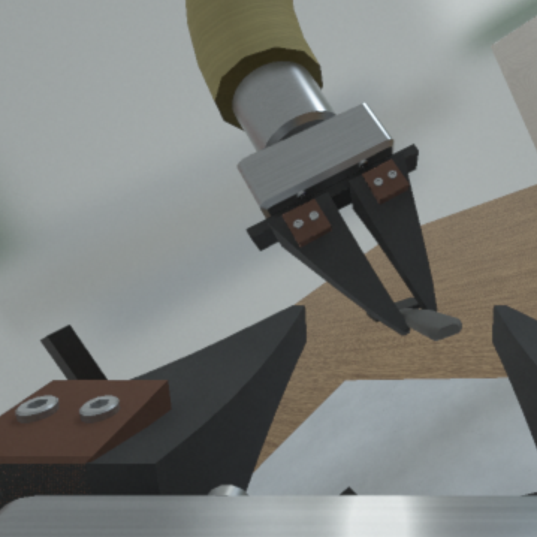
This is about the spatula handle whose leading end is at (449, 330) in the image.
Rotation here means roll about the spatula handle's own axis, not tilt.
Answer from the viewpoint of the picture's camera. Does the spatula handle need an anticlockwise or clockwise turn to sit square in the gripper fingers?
Anticlockwise
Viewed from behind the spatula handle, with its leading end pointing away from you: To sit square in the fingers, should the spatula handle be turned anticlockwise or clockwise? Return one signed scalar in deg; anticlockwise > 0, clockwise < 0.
-13
